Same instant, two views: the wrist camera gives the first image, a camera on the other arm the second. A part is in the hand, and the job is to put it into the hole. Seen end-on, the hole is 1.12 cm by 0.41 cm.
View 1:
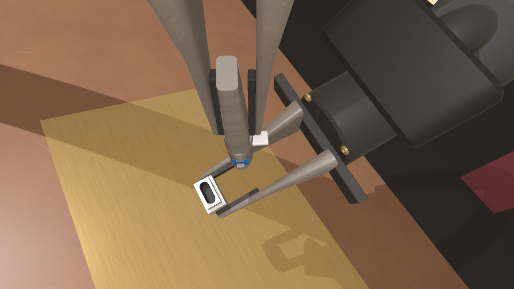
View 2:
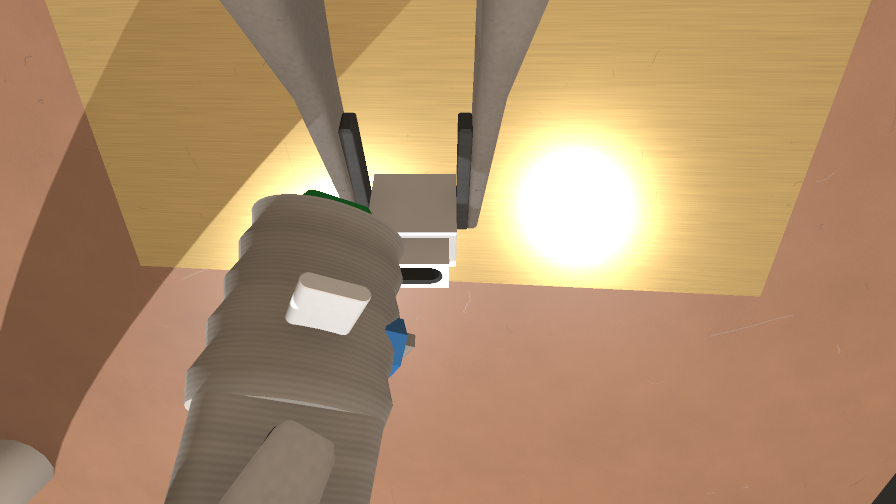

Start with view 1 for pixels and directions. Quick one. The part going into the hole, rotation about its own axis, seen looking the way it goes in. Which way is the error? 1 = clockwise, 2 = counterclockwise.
1
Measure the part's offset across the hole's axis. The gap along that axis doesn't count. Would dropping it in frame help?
Yes
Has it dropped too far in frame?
No
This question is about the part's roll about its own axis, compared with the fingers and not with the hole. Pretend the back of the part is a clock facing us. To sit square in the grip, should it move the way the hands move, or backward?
It should move the way the hands move, 4°.
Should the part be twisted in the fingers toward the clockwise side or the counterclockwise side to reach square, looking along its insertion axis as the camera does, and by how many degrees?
the clockwise side, 4 degrees
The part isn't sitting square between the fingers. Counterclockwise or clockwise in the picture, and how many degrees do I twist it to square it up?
Clockwise, 4°
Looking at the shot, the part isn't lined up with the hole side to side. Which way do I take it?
Left
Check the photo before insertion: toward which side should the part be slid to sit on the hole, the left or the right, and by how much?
The left, 17.7 mm
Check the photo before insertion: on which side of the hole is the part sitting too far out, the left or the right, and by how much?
The right, 17.7 mm
